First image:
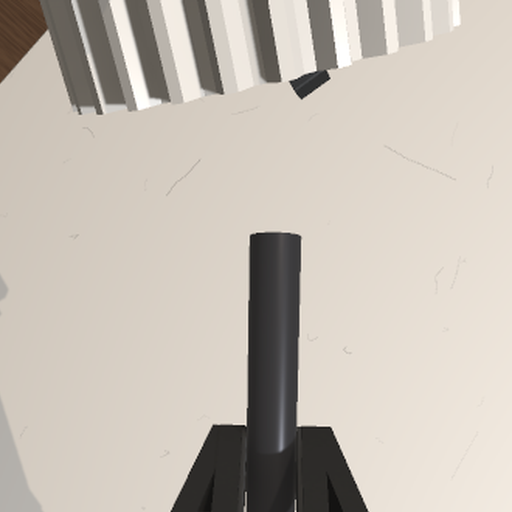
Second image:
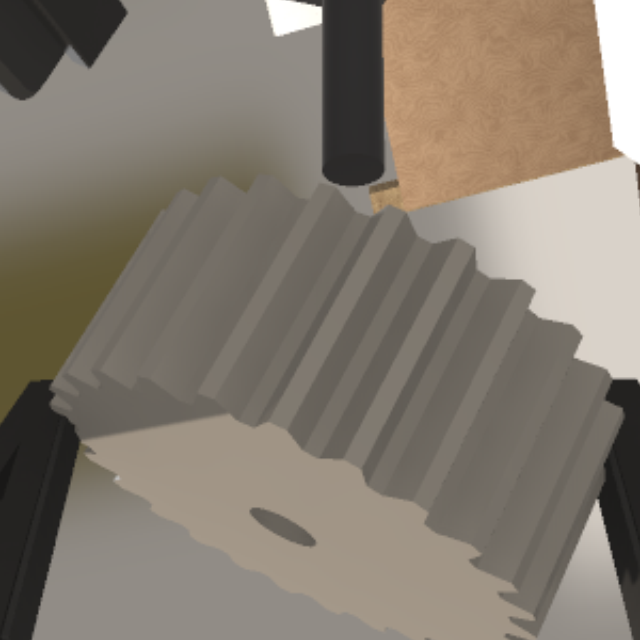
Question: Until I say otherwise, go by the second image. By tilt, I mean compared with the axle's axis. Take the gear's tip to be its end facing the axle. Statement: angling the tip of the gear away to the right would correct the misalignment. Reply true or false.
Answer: false

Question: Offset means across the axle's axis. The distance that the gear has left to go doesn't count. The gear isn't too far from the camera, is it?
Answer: No, it isn't.

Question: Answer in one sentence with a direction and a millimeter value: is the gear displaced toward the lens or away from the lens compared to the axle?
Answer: It is displaced 3.0 mm toward the lens.

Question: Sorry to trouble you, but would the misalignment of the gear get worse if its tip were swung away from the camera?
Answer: Yes

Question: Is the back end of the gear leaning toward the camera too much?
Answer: Yes

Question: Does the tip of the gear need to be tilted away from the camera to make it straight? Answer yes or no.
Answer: no

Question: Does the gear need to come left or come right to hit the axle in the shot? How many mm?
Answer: Left, 2.3 mm

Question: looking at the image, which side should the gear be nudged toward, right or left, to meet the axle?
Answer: left

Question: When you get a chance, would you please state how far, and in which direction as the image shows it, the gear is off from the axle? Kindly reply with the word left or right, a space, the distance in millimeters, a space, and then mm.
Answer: right 2.3 mm
